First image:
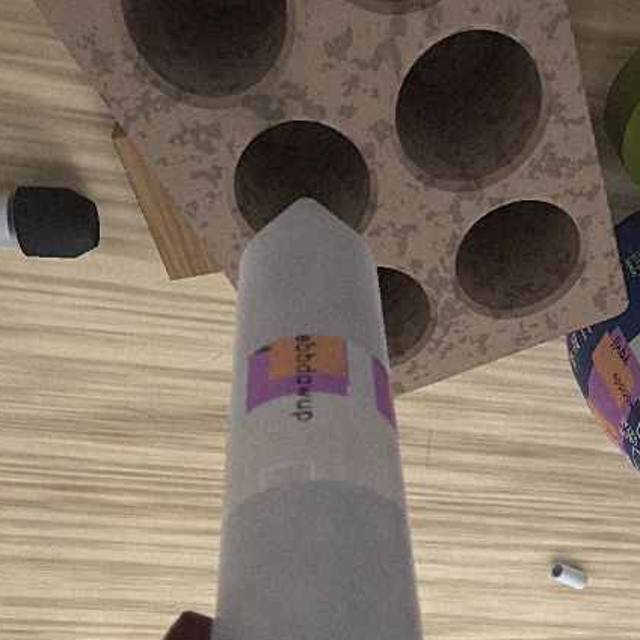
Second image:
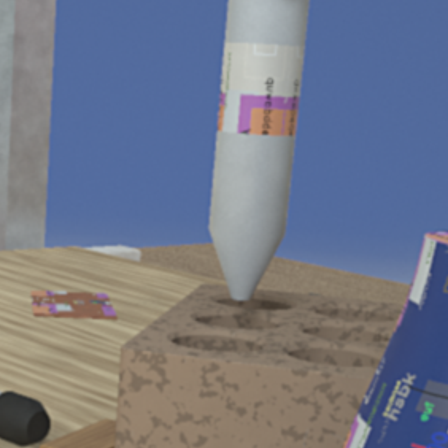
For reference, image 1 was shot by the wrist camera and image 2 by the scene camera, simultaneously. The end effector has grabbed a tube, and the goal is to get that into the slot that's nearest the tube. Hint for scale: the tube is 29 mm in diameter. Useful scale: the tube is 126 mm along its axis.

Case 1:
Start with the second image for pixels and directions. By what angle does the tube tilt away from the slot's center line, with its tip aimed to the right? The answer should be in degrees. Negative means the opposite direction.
0
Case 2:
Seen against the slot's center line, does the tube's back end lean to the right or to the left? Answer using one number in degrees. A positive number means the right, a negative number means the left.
0
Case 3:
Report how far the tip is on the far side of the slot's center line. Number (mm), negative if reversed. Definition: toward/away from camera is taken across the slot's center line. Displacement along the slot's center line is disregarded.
0
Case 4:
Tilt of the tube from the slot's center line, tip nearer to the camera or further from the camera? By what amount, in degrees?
0 deg
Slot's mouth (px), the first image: [302, 194]
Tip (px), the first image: [306, 212]
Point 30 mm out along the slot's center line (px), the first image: [304, 266]
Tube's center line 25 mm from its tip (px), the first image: [308, 275]
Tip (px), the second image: [240, 298]
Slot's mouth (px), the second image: [237, 319]
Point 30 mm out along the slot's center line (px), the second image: [244, 242]
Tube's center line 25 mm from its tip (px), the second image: [246, 234]
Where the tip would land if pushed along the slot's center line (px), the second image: [238, 319]
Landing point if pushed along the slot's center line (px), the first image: [305, 193]
